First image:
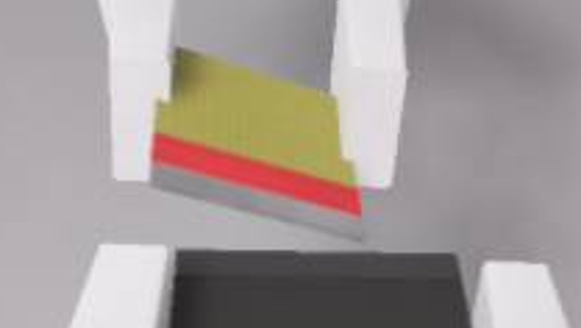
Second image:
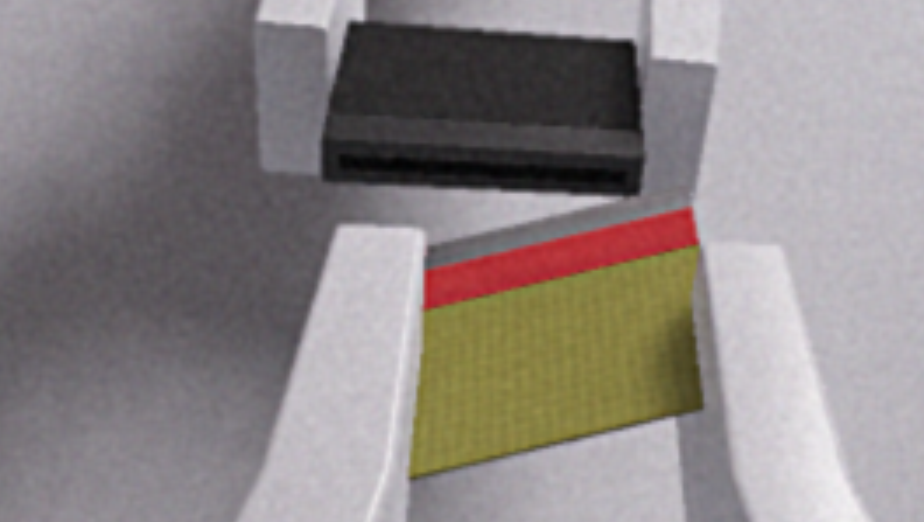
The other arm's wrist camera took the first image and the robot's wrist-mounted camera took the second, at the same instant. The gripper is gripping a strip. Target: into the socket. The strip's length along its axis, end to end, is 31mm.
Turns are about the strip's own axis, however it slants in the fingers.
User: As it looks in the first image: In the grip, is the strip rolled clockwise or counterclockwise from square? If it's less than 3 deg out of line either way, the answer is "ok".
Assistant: clockwise
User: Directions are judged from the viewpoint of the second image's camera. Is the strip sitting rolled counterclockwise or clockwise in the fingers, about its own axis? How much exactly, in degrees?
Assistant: 19 deg counterclockwise
